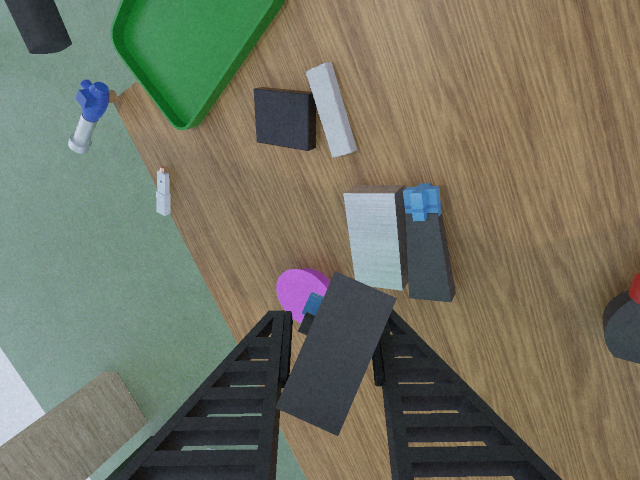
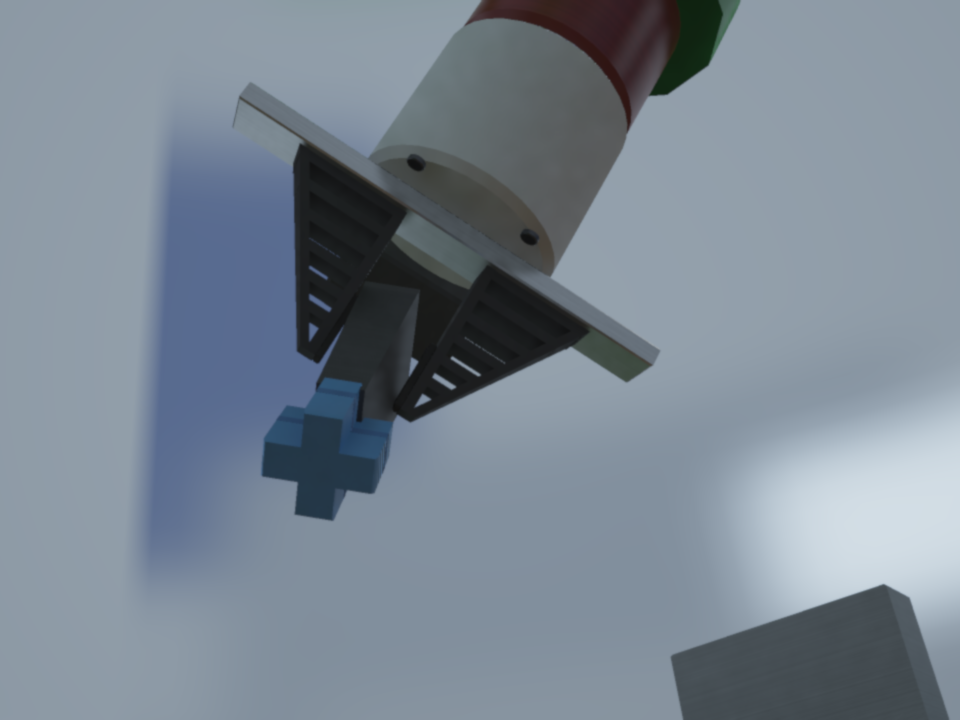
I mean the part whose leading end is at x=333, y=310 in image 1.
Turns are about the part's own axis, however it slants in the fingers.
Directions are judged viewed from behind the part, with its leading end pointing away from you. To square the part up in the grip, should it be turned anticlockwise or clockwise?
anticlockwise
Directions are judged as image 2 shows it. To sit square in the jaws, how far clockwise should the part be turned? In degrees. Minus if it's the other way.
24.8
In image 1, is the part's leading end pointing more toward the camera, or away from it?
away
